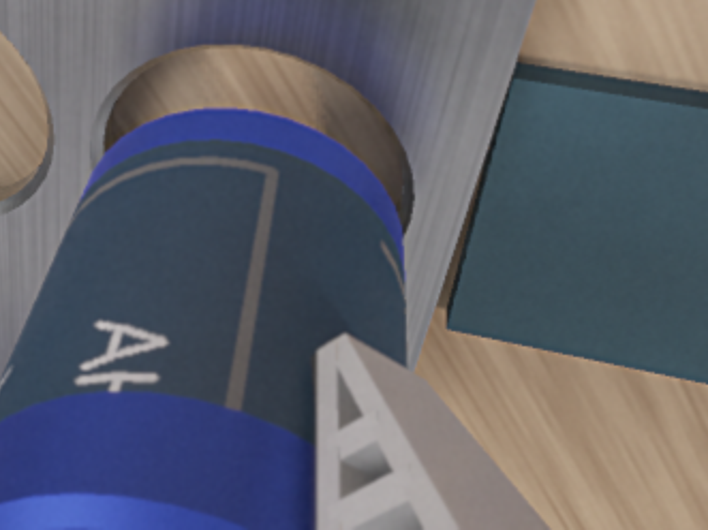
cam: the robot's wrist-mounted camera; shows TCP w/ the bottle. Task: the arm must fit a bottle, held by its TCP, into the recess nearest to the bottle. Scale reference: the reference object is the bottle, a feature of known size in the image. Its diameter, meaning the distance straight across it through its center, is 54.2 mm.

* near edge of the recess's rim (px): [279, 62]
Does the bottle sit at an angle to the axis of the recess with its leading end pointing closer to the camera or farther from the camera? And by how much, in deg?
4° farther
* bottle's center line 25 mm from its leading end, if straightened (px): [206, 355]
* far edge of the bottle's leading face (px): [211, 335]
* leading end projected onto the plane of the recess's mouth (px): [253, 184]
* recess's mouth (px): [245, 182]
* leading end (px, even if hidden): [239, 235]
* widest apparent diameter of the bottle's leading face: 298 px
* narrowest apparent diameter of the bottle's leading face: 225 px
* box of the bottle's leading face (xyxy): [96, 111, 390, 341]
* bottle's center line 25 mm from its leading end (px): [216, 350]
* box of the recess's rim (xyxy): [100, 55, 402, 291]
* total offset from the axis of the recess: 1.4 mm
